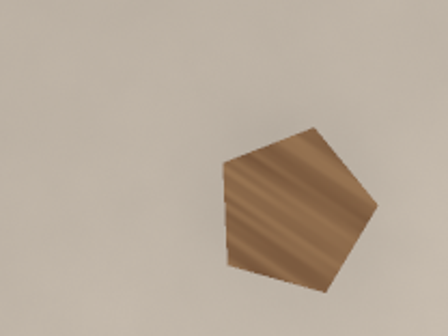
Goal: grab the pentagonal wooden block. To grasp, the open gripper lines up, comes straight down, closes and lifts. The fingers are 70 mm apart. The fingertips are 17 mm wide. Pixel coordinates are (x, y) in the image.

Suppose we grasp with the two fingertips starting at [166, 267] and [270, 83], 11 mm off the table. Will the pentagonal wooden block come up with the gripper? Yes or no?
No
